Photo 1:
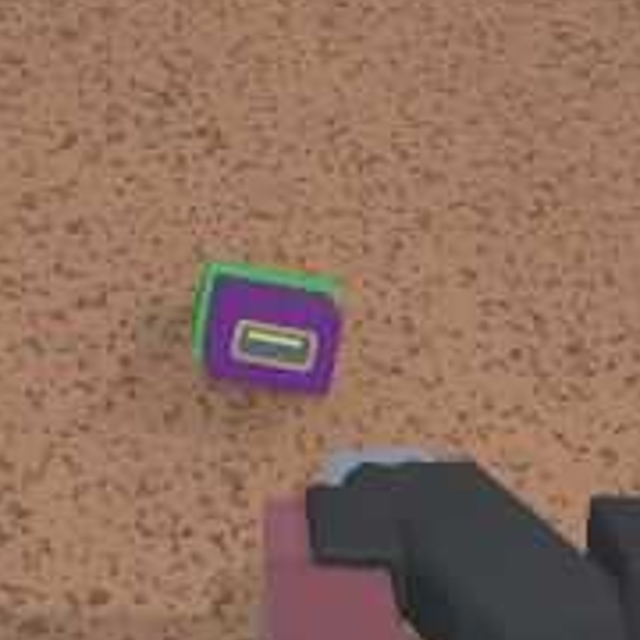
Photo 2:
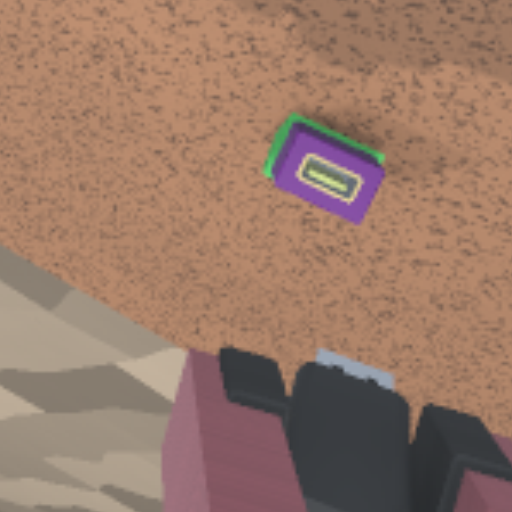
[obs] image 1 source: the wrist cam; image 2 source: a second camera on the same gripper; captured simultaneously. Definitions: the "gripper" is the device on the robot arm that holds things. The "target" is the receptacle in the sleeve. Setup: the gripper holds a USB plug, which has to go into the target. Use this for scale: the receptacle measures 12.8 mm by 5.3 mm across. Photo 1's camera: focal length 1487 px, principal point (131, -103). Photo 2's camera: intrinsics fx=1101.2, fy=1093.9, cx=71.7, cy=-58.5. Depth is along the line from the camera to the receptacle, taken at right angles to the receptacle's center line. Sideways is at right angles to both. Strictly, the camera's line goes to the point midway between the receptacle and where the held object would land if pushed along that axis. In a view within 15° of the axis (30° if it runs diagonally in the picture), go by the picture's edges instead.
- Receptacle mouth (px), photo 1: (274, 345)
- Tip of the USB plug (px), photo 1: (374, 467)
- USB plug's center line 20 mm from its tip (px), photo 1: (439, 532)
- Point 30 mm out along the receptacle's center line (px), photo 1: (295, 403)
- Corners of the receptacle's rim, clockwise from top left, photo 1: (241, 324), (312, 337), (307, 366), (236, 353)
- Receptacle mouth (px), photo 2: (329, 178)
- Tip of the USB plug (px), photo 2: (352, 373)
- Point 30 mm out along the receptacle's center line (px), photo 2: (344, 211)
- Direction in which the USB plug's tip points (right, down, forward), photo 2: [0.30, -0.01, 0.96]
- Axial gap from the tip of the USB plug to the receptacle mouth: 87 mm
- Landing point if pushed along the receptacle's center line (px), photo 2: (307, 224)
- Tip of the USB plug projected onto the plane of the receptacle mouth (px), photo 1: (287, 276)
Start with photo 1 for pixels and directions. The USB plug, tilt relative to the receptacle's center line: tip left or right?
Left
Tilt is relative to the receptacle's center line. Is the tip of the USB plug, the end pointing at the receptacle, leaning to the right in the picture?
No
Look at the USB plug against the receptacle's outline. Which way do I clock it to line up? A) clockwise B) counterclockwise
A
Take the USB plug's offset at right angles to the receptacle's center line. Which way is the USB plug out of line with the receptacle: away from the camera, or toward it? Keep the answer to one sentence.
It is out of line toward the camera.
